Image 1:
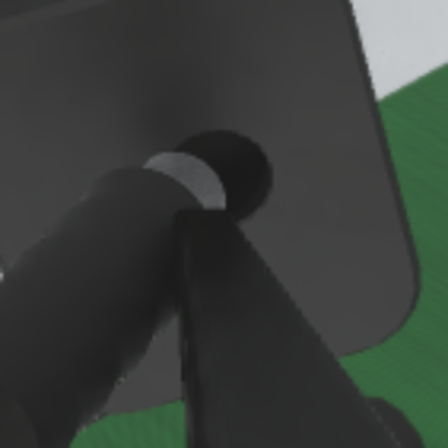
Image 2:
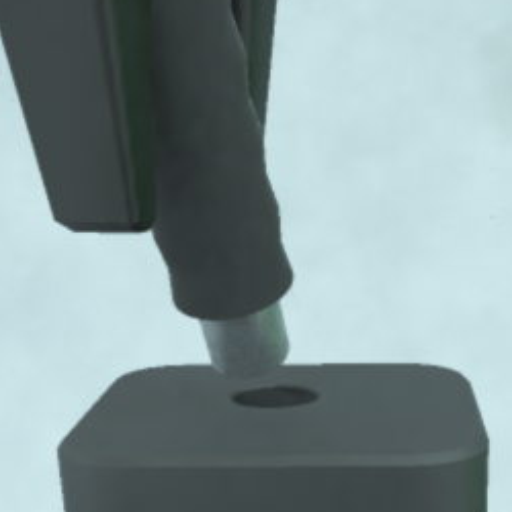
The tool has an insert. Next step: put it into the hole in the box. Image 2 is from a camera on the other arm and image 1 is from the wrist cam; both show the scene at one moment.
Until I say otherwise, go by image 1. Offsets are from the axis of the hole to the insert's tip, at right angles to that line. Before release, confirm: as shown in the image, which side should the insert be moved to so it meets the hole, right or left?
Right

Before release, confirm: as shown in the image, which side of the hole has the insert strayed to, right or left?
Left

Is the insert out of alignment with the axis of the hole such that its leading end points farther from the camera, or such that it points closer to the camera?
Farther

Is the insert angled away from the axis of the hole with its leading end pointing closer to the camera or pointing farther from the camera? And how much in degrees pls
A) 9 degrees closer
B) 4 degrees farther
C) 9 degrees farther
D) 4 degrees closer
B

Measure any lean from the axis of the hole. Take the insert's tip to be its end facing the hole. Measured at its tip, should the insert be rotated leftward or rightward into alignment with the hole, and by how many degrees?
Leftward, 23°

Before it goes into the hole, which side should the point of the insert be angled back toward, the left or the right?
It should be angled back toward the left.

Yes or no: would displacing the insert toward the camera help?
No
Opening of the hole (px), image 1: [218, 180]
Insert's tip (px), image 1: [181, 195]
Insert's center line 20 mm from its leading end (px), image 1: [97, 288]
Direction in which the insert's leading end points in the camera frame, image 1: [0.36, -0.40, 0.84]
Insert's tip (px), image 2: [251, 355]
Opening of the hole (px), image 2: [275, 395]
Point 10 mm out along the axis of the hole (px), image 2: [271, 311]
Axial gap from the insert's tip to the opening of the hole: 6 mm
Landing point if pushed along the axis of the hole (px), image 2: [253, 402]
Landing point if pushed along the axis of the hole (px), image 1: [179, 169]

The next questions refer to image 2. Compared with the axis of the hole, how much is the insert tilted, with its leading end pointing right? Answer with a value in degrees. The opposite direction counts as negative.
+10

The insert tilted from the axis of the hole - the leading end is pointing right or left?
Right
